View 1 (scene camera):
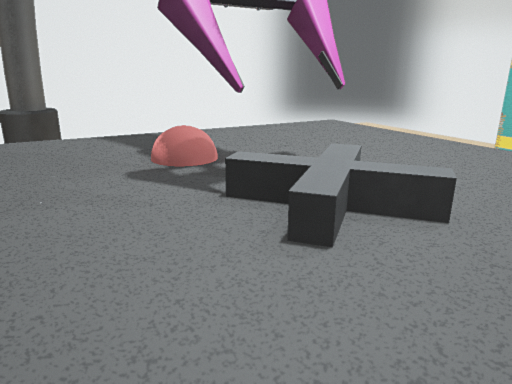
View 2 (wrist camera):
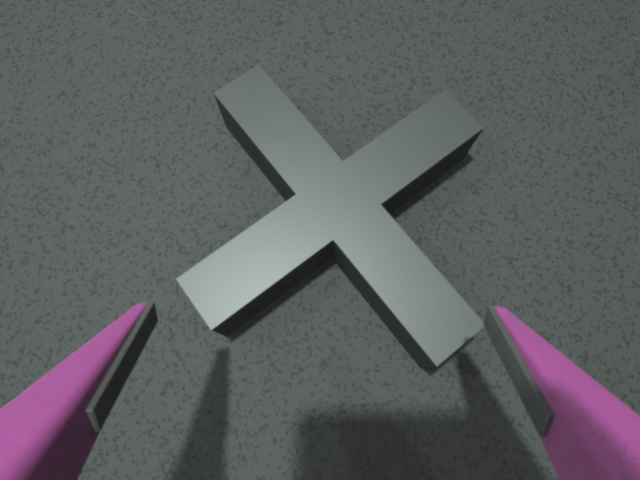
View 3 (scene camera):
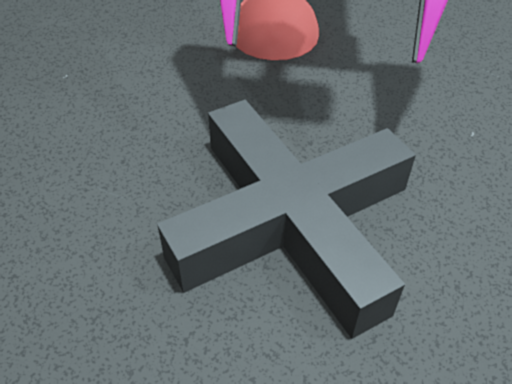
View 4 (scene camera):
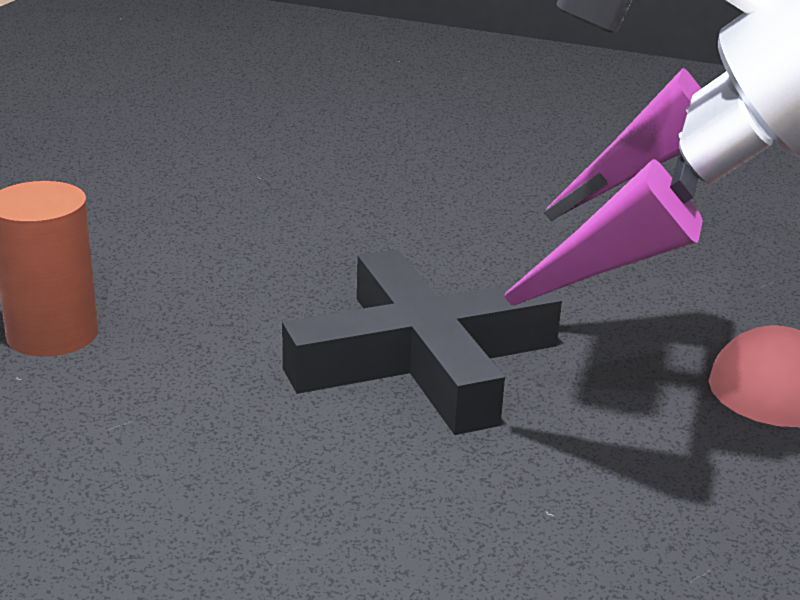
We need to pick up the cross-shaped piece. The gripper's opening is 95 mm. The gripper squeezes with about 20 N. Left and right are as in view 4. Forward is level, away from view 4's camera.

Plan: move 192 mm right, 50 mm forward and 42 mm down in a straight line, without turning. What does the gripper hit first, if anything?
Nothing
